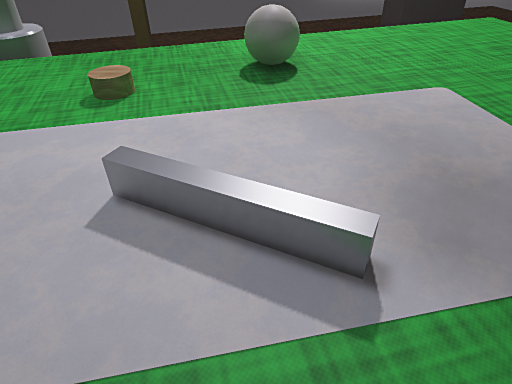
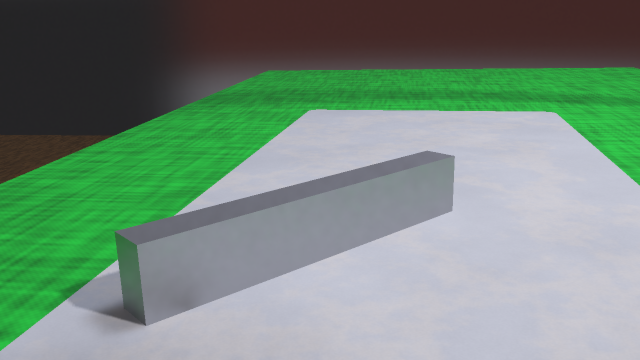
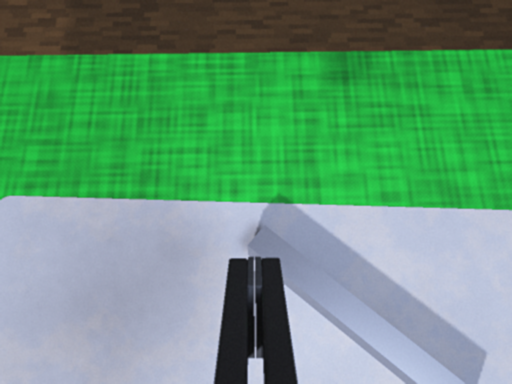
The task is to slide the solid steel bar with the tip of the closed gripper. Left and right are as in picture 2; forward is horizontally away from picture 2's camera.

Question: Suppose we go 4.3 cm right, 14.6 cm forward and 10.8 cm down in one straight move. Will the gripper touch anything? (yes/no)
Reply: no
